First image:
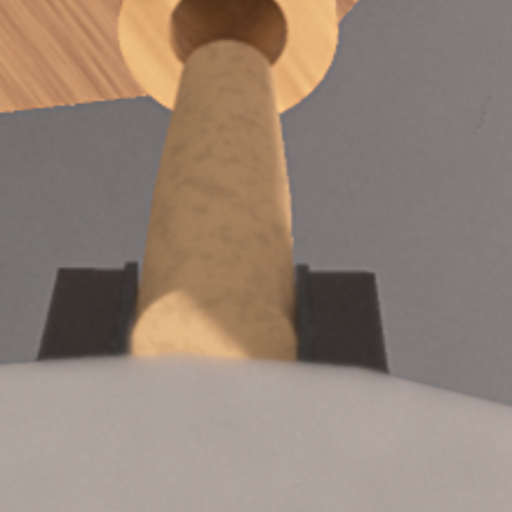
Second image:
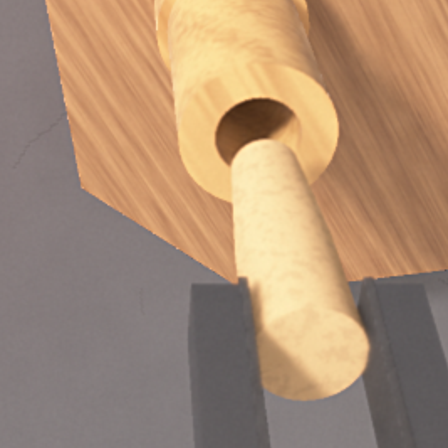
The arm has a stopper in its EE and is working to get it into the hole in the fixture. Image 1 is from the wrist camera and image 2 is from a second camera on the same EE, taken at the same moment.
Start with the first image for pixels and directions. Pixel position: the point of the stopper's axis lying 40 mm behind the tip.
[215, 335]
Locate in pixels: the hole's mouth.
[228, 32]
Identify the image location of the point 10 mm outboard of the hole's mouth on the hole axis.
[226, 80]
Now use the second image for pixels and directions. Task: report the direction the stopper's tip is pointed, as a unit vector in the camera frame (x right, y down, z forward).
[-0.01, -0.51, 0.86]
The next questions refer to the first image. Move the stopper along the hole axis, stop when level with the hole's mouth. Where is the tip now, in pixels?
[228, 31]
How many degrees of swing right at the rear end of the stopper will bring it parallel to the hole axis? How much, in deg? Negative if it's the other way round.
0
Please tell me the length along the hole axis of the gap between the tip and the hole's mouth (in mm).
10.2 mm
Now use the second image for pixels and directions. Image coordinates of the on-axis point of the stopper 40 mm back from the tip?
[306, 344]
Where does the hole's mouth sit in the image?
[258, 136]
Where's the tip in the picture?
[265, 169]
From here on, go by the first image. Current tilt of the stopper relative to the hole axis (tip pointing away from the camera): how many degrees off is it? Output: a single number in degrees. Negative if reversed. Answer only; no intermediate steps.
1
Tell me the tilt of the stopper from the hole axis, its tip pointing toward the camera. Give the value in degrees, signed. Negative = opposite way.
-1
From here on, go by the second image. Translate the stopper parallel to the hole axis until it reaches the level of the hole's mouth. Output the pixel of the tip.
[257, 137]
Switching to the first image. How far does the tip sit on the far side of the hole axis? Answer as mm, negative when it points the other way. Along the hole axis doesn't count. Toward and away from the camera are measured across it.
-0.1
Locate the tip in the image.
[227, 81]
